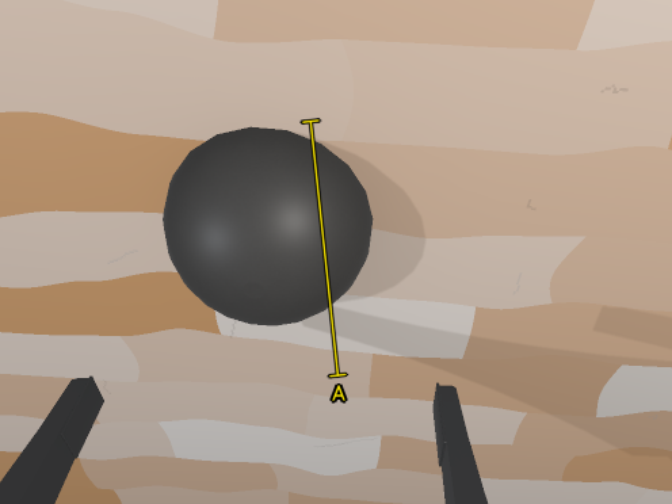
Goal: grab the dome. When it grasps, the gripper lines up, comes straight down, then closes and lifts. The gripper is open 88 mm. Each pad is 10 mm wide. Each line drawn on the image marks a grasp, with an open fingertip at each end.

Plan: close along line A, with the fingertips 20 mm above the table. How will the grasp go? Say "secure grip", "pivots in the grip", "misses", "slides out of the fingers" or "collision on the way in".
slides out of the fingers
